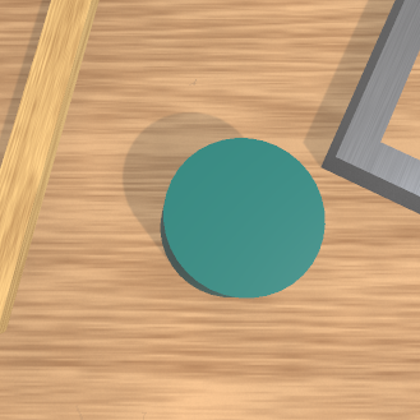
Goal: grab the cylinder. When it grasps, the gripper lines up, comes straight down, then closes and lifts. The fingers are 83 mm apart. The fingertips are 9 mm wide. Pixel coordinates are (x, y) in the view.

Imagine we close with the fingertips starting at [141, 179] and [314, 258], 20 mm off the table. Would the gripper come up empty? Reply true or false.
false
